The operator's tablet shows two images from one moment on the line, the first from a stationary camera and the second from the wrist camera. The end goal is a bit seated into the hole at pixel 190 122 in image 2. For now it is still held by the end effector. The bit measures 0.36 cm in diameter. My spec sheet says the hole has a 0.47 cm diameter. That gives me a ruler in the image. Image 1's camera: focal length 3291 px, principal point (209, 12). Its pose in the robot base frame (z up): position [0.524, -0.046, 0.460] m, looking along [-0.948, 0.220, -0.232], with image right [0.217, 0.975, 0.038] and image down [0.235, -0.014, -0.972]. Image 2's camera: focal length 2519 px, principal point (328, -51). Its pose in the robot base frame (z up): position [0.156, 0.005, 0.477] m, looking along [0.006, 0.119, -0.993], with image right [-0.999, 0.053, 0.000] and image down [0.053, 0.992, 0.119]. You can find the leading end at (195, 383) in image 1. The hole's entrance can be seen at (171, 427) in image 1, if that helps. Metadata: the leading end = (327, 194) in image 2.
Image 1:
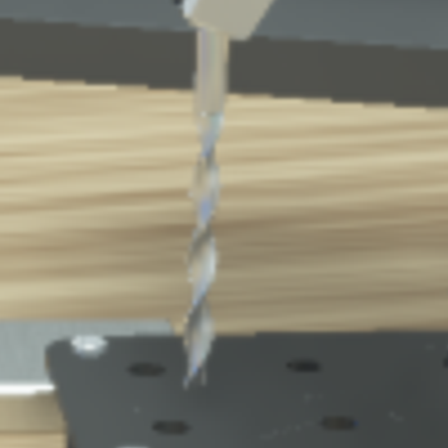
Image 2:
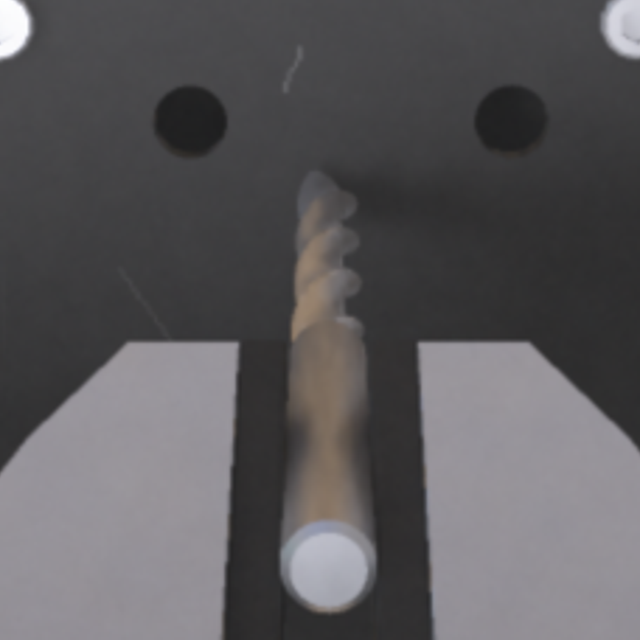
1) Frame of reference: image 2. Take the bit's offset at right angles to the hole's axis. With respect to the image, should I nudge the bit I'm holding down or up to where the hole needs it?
up
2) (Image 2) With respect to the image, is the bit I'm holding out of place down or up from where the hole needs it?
down
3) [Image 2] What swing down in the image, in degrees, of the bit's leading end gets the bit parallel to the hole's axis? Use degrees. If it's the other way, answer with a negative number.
1
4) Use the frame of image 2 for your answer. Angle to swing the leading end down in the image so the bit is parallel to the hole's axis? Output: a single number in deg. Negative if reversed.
1
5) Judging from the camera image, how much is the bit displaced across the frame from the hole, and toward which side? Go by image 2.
8.6 mm toward the right
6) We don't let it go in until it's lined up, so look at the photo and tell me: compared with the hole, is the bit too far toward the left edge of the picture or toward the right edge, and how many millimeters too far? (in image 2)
Toward the right edge, 8.6 mm
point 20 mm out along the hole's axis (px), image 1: (177, 265)
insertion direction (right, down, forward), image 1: [-0.04, 0.97, 0.23]
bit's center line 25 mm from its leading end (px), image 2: (327, 304)
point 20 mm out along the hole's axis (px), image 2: (170, 190)
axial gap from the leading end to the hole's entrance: 2.2 mm
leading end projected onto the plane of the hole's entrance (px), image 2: (327, 186)
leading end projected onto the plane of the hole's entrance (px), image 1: (194, 401)
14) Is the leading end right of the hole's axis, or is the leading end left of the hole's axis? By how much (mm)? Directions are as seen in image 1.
right, 2.6 mm
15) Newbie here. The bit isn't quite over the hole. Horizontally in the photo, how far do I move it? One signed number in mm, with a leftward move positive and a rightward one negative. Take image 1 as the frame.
+2.6 mm
